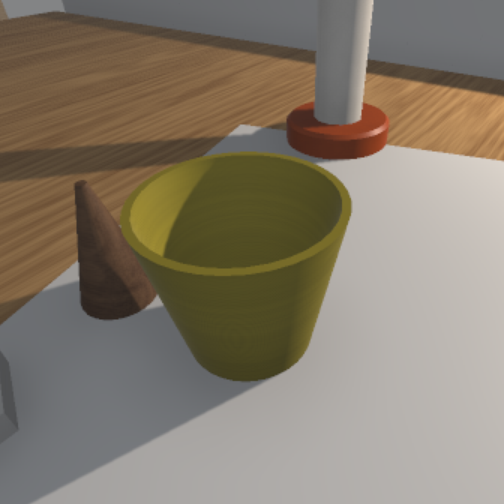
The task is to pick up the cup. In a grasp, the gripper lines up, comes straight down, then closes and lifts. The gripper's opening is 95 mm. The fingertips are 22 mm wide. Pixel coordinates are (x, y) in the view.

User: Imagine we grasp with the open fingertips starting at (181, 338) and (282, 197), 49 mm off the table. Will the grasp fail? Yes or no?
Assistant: No
